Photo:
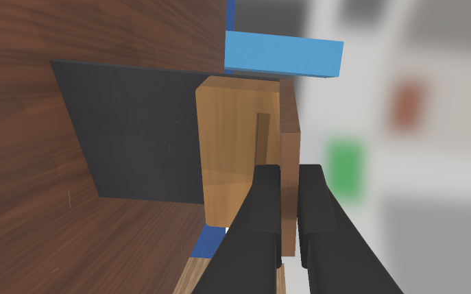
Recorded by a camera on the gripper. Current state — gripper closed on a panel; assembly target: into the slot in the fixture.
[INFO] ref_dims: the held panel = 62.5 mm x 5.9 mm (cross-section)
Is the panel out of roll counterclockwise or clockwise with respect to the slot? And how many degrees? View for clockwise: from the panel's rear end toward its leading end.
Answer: 6 deg counterclockwise

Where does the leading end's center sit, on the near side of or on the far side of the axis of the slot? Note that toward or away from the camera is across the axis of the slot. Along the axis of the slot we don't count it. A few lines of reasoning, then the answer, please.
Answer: Leading end at (285, 137), slot at (260, 164)
Gap along the axis ≈ 4.4 mm
Pushed straight in, it lands at (285, 133)
Its miss has a component of 31.5 px to the near side
Scale that way ≈ 1.53 px/mm
Offset = 31.5 / 1.53 = 20.6 mm
Final answer: near side

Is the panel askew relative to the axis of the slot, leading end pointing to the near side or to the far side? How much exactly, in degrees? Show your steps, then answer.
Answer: If it were straight, the panel would be seen about 29° from end-on
It's seen about 33° from end-on
Its rear end leans 33 - 29 = 4° to the far side, so its leading end points to the near side
Final answer: 4 deg to the near side
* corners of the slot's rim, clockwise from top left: (257, 113), (269, 114), (262, 204), (252, 203)
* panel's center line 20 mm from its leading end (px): (286, 161)
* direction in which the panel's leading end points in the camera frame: [0.01, -0.55, 0.84]
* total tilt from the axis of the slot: 4 deg
